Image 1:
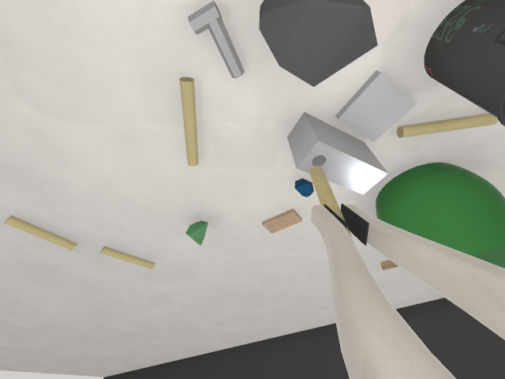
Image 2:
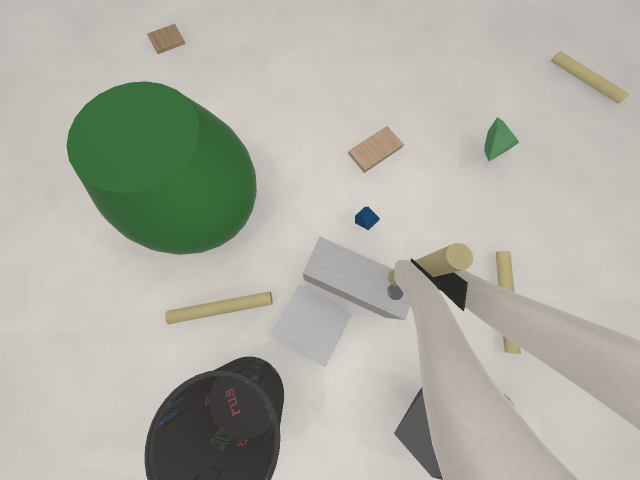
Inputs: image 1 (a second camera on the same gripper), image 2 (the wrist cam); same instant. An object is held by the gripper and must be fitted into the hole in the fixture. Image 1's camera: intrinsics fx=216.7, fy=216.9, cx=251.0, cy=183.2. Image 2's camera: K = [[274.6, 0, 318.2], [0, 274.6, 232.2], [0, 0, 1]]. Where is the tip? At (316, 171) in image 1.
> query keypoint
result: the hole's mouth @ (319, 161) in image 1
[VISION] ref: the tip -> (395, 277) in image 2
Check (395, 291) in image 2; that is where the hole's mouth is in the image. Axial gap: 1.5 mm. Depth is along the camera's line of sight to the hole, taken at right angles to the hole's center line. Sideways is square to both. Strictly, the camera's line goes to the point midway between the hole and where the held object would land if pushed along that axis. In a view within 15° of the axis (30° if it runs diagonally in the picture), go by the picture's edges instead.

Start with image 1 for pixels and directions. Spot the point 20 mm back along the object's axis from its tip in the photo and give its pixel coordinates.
(323, 190)
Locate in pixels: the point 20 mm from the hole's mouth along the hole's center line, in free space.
(327, 180)
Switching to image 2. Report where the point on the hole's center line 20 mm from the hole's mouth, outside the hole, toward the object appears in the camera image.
(406, 289)
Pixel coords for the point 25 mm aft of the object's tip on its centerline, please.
(410, 272)
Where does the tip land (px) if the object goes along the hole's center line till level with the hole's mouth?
(394, 278)
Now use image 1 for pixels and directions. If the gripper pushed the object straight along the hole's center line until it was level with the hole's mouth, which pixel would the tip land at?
(315, 170)
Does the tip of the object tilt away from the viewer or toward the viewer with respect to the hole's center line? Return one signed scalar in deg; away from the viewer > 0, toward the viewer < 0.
0
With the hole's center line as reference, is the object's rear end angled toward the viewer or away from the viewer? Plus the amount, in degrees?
0°
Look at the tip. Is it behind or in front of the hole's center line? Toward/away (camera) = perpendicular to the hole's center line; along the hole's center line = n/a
Behind
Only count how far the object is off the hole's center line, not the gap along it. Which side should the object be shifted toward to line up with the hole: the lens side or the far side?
the lens side
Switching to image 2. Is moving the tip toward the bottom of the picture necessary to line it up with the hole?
Yes
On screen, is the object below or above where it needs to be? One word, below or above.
above
